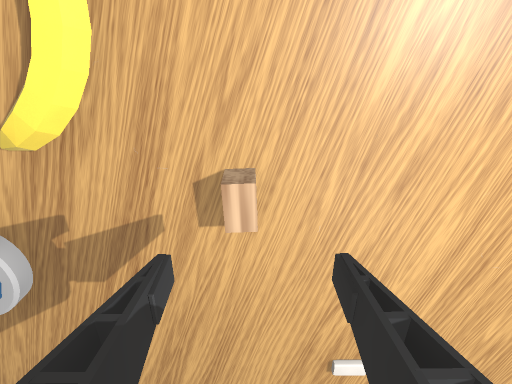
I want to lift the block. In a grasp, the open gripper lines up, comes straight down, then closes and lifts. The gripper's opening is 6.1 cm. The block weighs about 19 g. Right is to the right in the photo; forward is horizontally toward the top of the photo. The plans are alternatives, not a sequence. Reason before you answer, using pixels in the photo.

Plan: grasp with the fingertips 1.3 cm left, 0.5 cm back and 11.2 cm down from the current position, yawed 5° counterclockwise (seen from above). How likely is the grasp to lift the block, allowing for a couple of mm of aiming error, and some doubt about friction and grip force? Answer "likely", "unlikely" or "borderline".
Open fingertips: [195, 178] and [276, 170]
Their height above the table: 1.7 cm
Way in: clear.
The fingers overlap it by 1.6 cm from their tips.
Width at the pads: 2.3 cm
Once gripped, the pads press on it head-on.
Weight: about 19 g
Center of mass: [240, 199], 1.9 cm horizontally from the middle of where it's gripped
The pads can hold that.
Answer: likely

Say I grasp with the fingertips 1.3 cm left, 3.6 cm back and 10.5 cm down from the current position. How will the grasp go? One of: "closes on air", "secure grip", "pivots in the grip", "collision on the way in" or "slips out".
Open fingertips: [195, 215] and [275, 215]
Their height above the table: 2.4 cm
Way in: clear.
The fingers overlap it by 0.8 cm from their tips.
Width at the pads: 2.4 cm
Once gripped, the pads press on it head-on.
Weight: about 19 g
Center of mass: [240, 199], 1.0 cm horizontally from the middle of where it's gripped
The pads can hold that.
Answer: secure grip

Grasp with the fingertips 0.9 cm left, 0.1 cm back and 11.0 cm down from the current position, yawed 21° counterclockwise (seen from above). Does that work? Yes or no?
Open fingertips: [203, 184] and [280, 155]
Their height above the table: 1.9 cm
Way in: clear.
The fingers overlap it by 1.3 cm from their tips.
They meet a corner or a slope.
That's too steep for friction to hold.
Answer: No

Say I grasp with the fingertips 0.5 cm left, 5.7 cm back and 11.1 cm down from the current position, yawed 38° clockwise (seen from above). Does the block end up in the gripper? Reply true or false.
Open fingertips: [216, 214] and [276, 253]
Their height above the table: 1.7 cm
Way in: clear.
The fingers overlap it by 1.5 cm from their tips.
They meet a corner or a slope.
That's too steep for friction to hold.
Answer: false

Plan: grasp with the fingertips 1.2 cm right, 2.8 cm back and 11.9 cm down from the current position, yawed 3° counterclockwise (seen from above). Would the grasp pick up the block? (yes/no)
Open fingertips: [229, 199] and [305, 196]
Their height above the table: 1.0 cm
Way in: a finger hits the block at [226, 220].
Answer: no

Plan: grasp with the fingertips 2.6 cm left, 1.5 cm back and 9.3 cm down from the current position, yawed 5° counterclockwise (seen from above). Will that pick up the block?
Open fingertips: [172, 202] and [258, 194]
Their height above the table: 3.6 cm
Way in: clear.
Between the pads: nothing. They close 0.4 cm short of it.
Answer: No.

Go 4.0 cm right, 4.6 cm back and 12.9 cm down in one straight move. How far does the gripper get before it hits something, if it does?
Path of the gripper's tip: [253, 267] to [299, 212]
Height above the table: 12.9 cm to 0.0 cm
After 10.7 cm, a finger hits the block at [250, 226].
Answer: About 10.7 cm

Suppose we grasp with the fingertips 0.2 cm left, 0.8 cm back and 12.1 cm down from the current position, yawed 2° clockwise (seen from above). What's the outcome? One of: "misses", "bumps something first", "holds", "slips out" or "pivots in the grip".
Open fingertips: [211, 173] and [289, 175]
Their height above the table: 0.8 cm
Way in: clear.
The fingers overlap it by 2.4 cm from their tips.
Width at the pads: 2.4 cm
Once gripped, the pads press on it head-on.
Weight: about 19 g
Center of mass: [240, 199], 1.8 cm horizontally from the middle of where it's gripped
The pads can hold that.
Answer: holds
